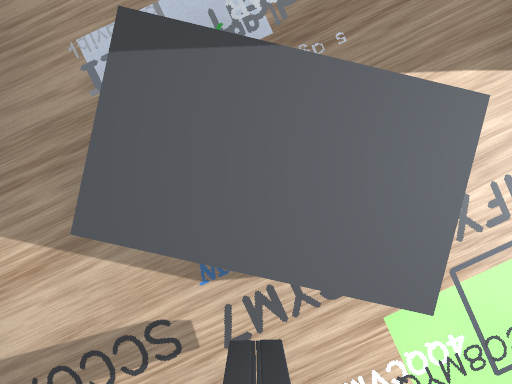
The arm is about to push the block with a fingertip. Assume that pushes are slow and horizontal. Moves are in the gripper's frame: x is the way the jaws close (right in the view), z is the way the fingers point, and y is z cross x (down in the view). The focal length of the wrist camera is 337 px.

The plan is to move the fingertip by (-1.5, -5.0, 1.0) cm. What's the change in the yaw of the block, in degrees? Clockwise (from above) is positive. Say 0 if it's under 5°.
20

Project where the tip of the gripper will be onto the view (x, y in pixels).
(205, 198)

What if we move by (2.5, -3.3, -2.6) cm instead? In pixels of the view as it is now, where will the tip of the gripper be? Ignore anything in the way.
(365, 307)

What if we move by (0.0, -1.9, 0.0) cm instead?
(254, 303)

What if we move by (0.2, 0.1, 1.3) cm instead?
(260, 330)

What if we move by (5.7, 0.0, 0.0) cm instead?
(431, 350)
